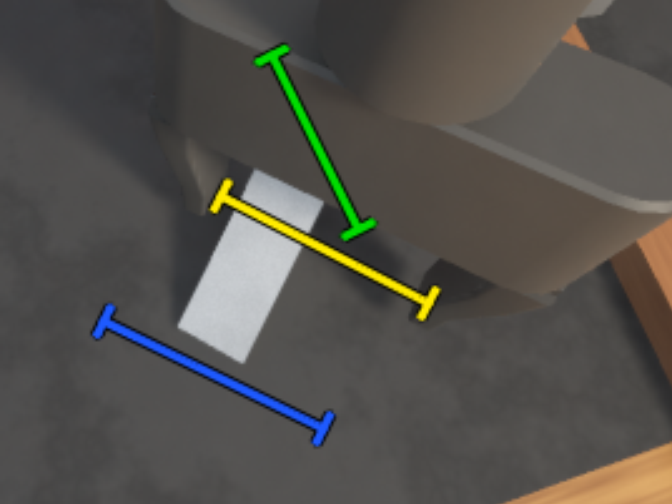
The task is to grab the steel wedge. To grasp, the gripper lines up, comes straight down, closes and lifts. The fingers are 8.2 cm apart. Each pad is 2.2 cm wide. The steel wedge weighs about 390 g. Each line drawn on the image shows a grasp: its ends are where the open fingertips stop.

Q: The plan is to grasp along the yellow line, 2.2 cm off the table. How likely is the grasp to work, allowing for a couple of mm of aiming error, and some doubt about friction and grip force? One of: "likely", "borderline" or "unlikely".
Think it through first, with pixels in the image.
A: Open fingertips: (221, 196) and (428, 303)
Way in: clear.
The fingers overlap it by 1.4 cm from their tips.
Width at the pads: 2.6 cm
Once gripped, the pads press on it head-on.
Weight: about 390 g
Center of mass: (272, 224), 0.1 cm horizontally from the middle of where it's gripped
The pads can hold that.
Answer: likely
